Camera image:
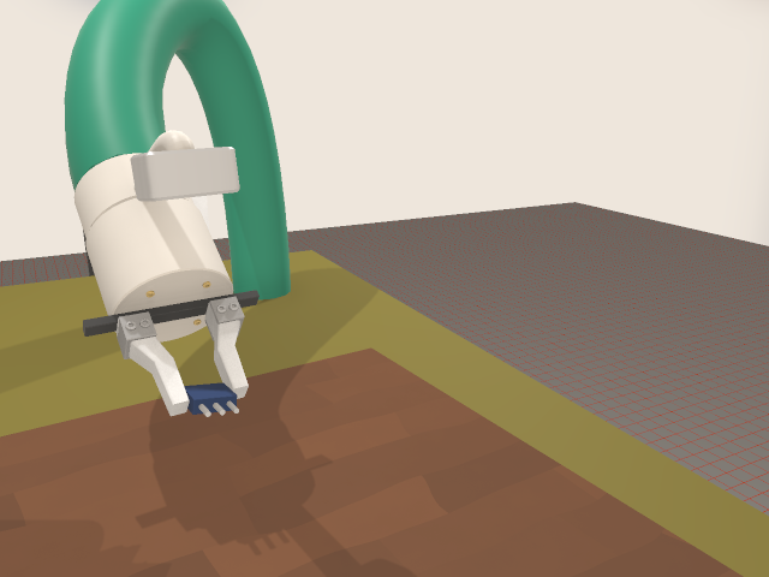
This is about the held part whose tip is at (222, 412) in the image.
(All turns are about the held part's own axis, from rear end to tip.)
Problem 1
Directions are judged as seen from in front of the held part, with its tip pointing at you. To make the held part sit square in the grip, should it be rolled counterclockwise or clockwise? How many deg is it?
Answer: 9° counterclockwise
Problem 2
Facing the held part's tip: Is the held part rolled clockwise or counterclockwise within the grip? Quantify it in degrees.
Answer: 9° clockwise
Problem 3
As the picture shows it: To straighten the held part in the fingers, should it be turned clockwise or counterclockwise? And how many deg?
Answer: 9° counterclockwise
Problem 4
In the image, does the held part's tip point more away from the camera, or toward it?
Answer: Toward
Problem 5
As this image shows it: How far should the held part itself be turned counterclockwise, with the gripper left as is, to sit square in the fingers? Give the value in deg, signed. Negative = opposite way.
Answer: 9
